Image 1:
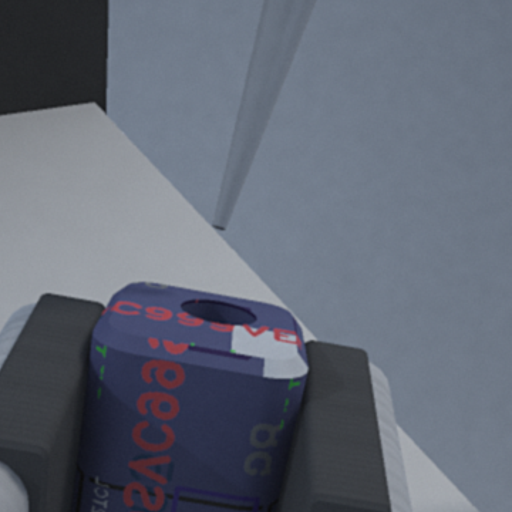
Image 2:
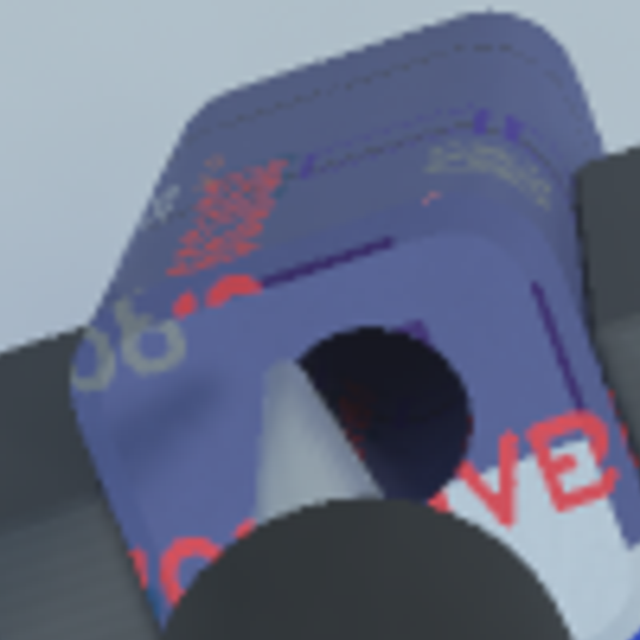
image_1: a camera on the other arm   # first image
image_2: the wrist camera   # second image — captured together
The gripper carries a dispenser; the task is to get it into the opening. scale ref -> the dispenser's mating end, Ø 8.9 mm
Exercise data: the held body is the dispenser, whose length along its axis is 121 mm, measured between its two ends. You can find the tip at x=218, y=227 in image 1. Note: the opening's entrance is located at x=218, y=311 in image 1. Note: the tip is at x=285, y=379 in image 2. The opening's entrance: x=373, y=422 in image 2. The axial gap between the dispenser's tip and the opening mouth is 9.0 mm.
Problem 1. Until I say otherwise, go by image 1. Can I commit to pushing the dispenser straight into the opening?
No. Swing the dispenser's rear end 7° left, pivoting on its tip. Move the dispenser 1.8 mm right and 5.3 mm to the near side. Then guide it straight in.
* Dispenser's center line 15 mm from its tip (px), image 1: x=256, y=106
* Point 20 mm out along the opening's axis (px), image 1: x=248, y=144
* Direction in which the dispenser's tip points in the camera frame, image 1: [-0.30, 0.87, 0.38]
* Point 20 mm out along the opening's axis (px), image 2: x=347, y=539
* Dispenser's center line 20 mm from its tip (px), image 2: x=312, y=488
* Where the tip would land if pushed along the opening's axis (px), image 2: x=299, y=332
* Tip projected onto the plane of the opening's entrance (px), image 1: x=206, y=297
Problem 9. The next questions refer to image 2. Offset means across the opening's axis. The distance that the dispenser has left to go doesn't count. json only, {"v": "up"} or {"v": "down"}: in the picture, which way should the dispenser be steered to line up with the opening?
{"v": "down"}
